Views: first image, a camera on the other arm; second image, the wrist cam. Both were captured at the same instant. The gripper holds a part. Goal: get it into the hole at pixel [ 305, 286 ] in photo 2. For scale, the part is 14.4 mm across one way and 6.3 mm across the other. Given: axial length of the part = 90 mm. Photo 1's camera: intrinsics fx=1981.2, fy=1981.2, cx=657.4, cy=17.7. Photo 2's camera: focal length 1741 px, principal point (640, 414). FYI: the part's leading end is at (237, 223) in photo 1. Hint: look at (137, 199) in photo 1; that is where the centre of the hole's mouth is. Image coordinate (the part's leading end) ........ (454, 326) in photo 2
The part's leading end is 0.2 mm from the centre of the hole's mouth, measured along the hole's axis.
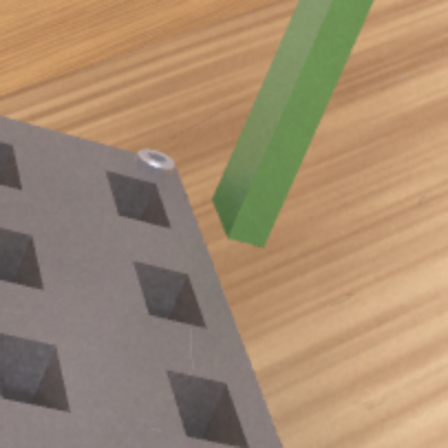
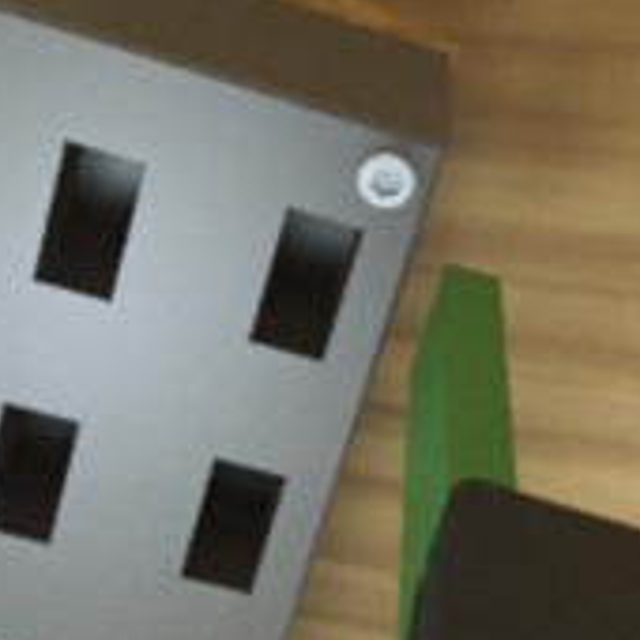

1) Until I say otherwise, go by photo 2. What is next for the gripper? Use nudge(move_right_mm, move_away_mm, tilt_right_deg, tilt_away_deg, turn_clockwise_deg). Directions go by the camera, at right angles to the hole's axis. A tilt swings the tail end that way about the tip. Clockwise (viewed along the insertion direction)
nudge(-16.8, -3.1, 0, 0, 0)

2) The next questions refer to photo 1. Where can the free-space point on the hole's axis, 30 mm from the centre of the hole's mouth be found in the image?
(209, 32)

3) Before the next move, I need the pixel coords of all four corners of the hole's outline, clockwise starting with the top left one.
(104, 170), (155, 183), (171, 229), (118, 215)

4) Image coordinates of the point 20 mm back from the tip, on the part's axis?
(284, 116)

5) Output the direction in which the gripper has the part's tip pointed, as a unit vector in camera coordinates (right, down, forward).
[-0.42, 0.89, 0.18]

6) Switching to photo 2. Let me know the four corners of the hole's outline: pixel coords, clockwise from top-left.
(287, 206), (364, 229), (323, 362), (247, 341)

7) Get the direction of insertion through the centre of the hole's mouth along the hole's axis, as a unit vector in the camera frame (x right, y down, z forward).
[-0.10, -0.43, 0.90]

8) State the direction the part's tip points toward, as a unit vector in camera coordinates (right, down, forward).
[-0.10, -0.43, 0.90]

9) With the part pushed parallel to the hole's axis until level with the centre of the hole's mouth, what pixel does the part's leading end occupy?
(454, 326)

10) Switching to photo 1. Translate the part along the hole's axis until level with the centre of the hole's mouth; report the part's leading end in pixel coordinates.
(236, 224)
